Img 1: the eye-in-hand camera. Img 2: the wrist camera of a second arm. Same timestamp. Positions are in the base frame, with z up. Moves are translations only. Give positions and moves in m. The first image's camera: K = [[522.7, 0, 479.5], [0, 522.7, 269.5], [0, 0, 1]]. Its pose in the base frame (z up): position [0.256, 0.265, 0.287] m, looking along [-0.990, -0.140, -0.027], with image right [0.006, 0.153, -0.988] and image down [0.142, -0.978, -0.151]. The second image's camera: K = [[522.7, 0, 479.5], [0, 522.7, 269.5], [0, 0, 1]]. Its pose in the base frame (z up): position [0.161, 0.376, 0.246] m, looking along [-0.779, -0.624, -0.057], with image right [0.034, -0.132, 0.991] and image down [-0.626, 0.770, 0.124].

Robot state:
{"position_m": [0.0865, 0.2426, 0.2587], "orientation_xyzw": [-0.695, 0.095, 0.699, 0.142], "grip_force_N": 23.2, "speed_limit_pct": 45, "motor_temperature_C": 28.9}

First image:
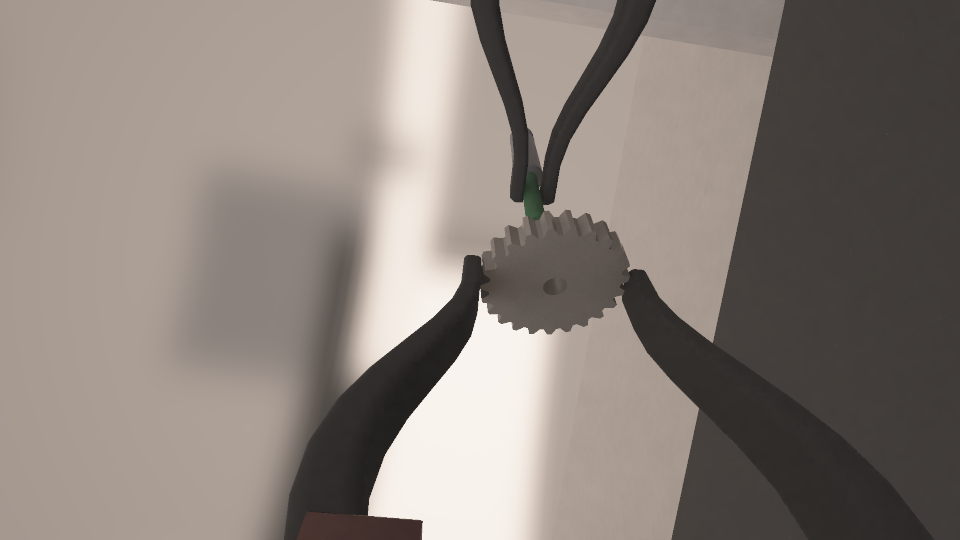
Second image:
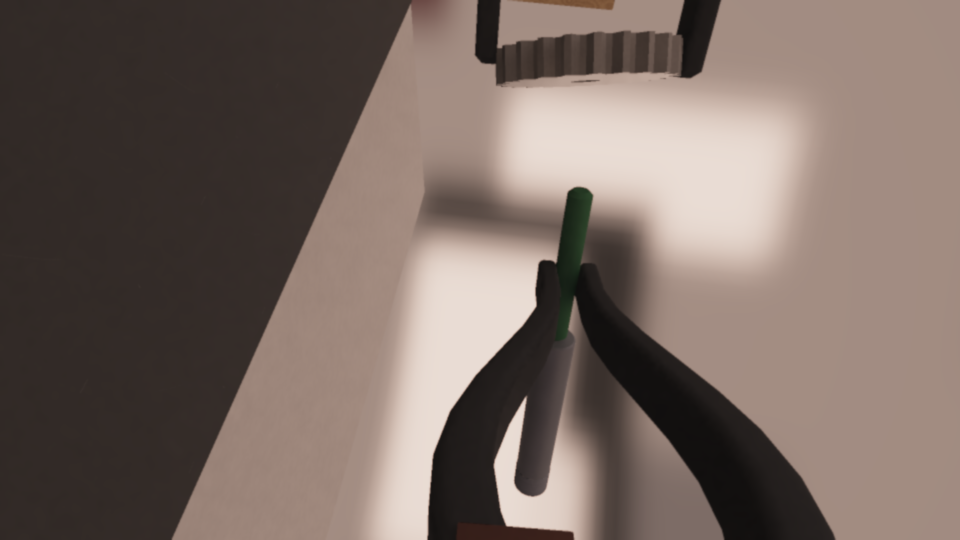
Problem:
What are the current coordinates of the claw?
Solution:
[0.0865, 0.2426, 0.2587]
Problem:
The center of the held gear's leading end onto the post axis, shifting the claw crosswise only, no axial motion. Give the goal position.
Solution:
[0.0877, 0.2459, 0.2622]
